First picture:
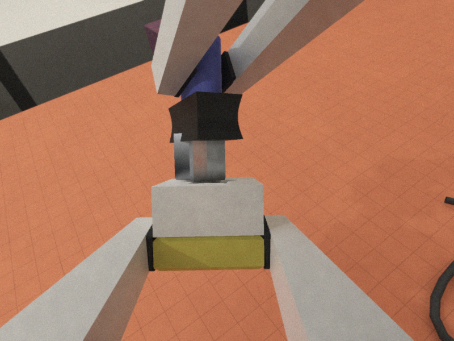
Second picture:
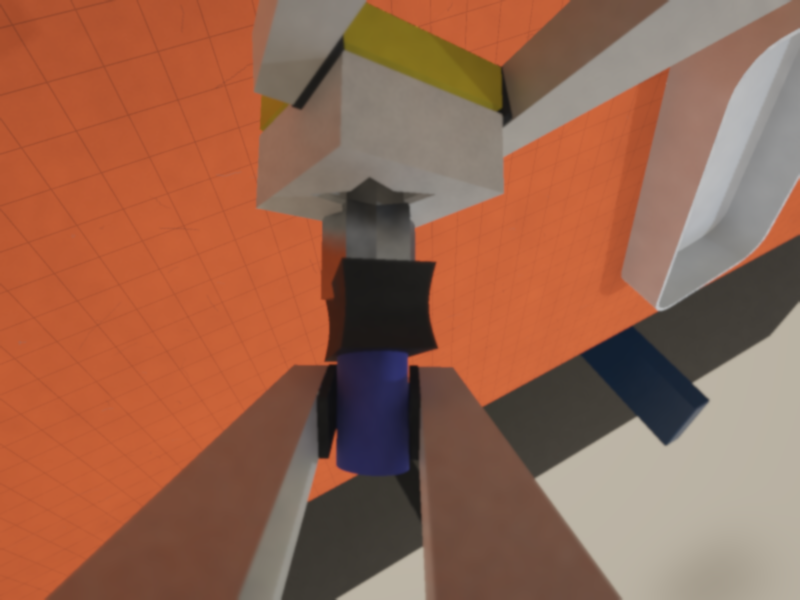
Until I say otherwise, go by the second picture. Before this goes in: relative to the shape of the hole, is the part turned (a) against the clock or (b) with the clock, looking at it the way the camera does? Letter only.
a

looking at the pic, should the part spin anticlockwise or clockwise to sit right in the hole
clockwise

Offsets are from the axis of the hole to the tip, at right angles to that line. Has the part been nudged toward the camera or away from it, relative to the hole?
Away from it

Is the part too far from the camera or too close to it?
Too far from the camera, by 7 mm.
